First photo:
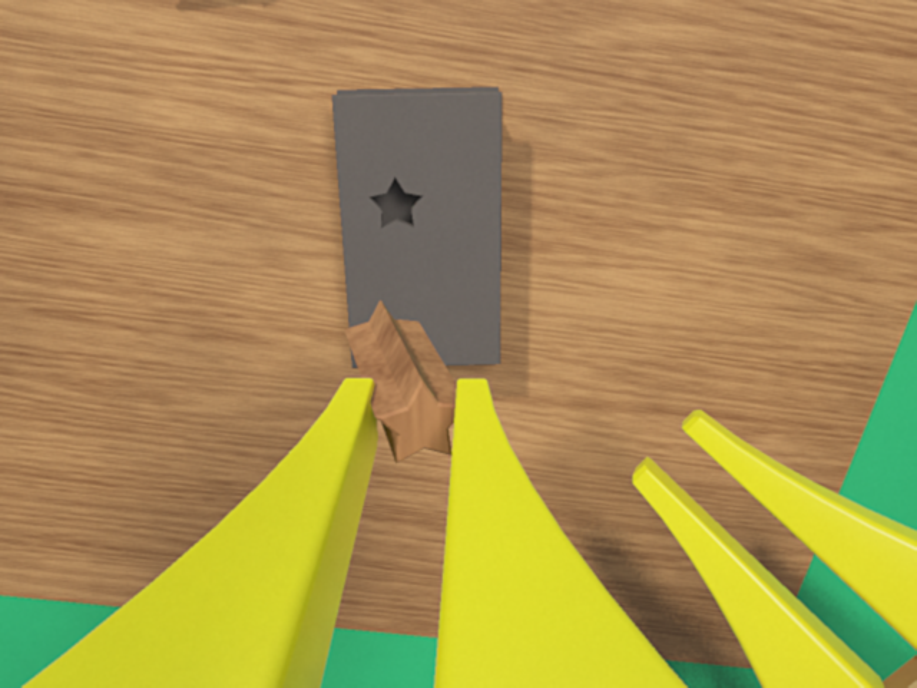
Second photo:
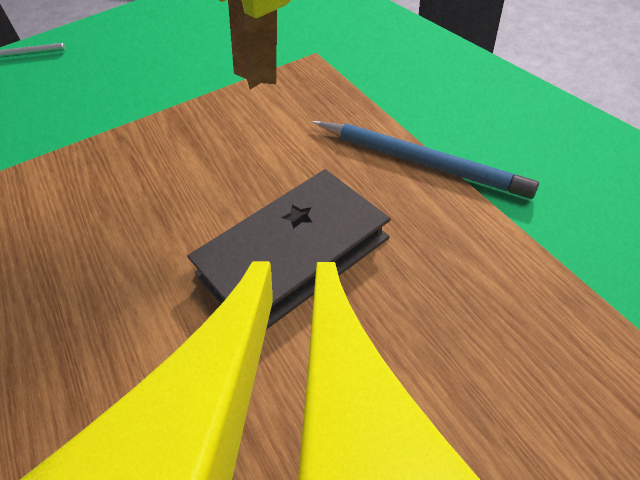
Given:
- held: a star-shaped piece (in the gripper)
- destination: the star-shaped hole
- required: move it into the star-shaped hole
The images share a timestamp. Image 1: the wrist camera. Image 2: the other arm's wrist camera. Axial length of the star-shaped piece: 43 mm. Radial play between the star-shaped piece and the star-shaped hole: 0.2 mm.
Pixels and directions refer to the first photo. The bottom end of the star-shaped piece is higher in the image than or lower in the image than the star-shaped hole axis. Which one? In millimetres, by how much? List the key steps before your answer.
Tip at (382, 336), star-shaped hole at (396, 205)
Gap along the axis ≈ 84.8 mm
Pushed straight in, it lands at (397, 232)
Its miss has a component of 26.9 px down in the image
Scale that way ≈ 3.12 px/mm
Offset = 26.9 / 3.12 = 8.6 mm
Answer: Lower, 8.6 mm

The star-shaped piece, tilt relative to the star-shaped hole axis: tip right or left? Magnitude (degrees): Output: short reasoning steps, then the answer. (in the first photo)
Tip at (382, 336)
30 mm back along its center line: (409, 394)
If it were straight, that would be at (372, 398)
The difference has a component of 36.2 px right
At about 5.4 px/mm, that's 36.2 / 5.4 = 6.7 mm
Its rear end leans asin(6.7 / 30) = 13° that way, so its tip points left
Answer: Left, 13°

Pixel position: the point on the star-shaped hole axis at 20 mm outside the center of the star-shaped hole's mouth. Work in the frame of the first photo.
(393, 221)

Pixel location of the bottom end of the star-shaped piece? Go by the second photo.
(257, 75)

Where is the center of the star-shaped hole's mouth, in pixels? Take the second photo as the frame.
(298, 215)

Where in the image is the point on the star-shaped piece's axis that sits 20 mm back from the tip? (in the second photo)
(255, 29)

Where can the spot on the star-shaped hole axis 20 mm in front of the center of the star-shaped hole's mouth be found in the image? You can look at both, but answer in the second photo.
(294, 188)

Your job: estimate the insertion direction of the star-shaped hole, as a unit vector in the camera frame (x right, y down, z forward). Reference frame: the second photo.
[0.07, 0.63, 0.77]

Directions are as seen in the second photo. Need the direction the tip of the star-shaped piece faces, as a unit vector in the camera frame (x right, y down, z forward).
[-0.09, 0.50, 0.86]

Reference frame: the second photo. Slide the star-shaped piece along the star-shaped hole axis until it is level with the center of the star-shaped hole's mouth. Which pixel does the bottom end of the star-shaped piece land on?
(284, 224)

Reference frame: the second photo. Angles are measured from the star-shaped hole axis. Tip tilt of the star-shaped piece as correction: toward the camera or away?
As correction, the tip should be tilted 11° toward the camera.

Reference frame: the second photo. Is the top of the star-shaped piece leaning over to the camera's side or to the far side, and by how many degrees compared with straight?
To the camera's side, 11 degrees.

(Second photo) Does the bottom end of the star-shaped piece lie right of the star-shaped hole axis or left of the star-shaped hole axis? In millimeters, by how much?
Left, 7.4 mm

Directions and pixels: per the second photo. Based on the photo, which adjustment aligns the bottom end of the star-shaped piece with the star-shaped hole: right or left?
Right

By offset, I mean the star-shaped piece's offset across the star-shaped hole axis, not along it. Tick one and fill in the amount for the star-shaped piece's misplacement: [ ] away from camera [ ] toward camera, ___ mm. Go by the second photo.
Toward camera, 4.3 mm
